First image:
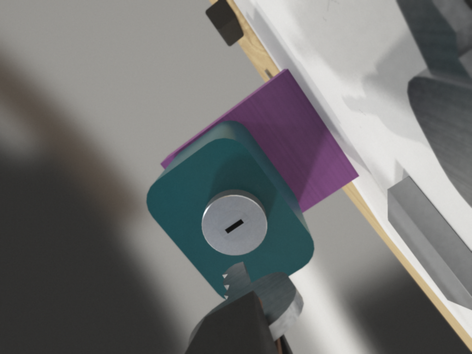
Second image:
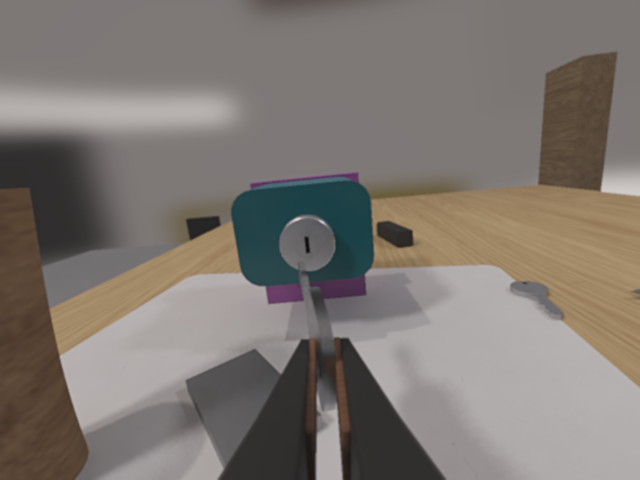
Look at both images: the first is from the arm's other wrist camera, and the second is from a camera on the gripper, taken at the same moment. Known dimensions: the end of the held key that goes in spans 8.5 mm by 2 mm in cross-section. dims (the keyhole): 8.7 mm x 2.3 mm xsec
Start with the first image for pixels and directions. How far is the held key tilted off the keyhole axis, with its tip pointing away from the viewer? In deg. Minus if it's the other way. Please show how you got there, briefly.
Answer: Tip at (233, 268)
20 mm back along its center line: (236, 287)
If it were straight, that would be at (231, 303)
The difference has a component of 15.7 px toward the viewer
At about 2.99 px/mm, that's 15.7 / 2.99 = 5.3 mm
Its tail end leans asin(5.3 / 20) = 15° that way, so its tip points away from the viewer
So: 15

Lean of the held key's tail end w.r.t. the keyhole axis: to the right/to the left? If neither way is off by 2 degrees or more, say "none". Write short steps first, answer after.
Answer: Tip at (233, 268)
20 mm back along its center line: (236, 287)
If it were straight, that would be at (231, 303)
The difference has a component of 4.7 px to the right
At about 3.45 px/mm, that's 4.7 / 3.45 = 1.4 mm
Its tail end leans asin(1.4 / 20) = 4° that way, so its tip points to the left
So: Right

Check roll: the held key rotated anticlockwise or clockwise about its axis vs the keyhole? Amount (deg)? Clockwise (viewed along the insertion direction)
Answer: Clockwise, 4 degrees
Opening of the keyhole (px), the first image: (234, 226)
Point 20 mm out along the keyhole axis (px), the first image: (232, 247)
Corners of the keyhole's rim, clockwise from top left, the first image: (224, 229), (240, 218), (244, 222), (227, 233)
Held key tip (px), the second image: (300, 266)
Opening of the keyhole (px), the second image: (307, 244)
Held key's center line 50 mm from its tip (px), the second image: (324, 366)
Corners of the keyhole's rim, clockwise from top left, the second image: (304, 236), (308, 236), (310, 253), (305, 253)
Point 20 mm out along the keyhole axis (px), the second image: (305, 256)
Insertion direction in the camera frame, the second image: [0.00, -0.23, 0.97]
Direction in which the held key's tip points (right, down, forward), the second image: [-0.18, -0.42, 0.89]
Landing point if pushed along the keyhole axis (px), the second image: (304, 245)
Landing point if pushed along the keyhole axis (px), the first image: (236, 228)
